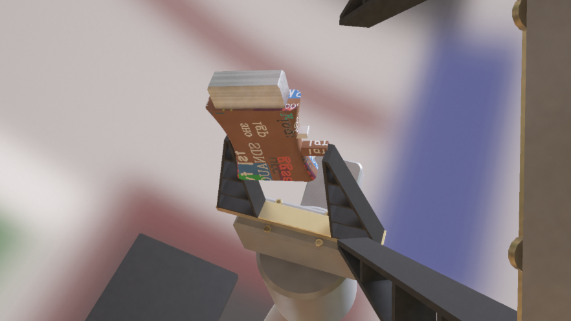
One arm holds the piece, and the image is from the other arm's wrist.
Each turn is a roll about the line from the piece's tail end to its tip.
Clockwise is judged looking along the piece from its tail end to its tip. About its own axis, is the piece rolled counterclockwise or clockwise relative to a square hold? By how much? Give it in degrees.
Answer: Clockwise, 10°
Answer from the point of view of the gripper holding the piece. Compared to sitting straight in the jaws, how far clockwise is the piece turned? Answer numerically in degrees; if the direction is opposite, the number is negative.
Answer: +10
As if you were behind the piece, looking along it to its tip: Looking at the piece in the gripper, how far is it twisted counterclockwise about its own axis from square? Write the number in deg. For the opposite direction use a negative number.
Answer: -10
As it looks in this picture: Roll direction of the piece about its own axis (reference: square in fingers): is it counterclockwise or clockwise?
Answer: Counterclockwise
